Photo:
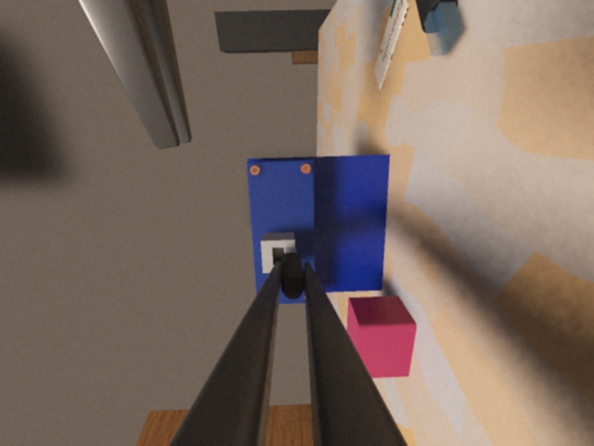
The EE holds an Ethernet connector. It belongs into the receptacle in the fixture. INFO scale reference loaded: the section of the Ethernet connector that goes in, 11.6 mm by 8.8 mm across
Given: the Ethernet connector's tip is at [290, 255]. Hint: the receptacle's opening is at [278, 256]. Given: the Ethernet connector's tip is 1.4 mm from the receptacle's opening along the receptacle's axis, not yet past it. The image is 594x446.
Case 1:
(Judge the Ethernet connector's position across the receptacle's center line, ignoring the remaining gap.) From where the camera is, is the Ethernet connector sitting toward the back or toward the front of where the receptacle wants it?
front
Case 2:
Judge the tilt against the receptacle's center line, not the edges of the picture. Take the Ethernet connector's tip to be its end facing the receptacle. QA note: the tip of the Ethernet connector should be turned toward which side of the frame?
Right
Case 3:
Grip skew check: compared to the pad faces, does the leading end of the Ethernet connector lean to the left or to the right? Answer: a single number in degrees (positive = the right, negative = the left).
-3
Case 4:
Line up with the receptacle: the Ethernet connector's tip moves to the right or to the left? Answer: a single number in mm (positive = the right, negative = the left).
-7.6
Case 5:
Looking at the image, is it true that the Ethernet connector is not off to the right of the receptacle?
No
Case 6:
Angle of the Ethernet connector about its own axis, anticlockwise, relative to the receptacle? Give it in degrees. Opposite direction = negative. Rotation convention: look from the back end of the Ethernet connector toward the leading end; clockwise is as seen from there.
-3
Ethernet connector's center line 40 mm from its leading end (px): [293, 284]
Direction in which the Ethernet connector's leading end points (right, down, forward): [-0.05, -0.22, 0.97]
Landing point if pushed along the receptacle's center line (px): [290, 254]
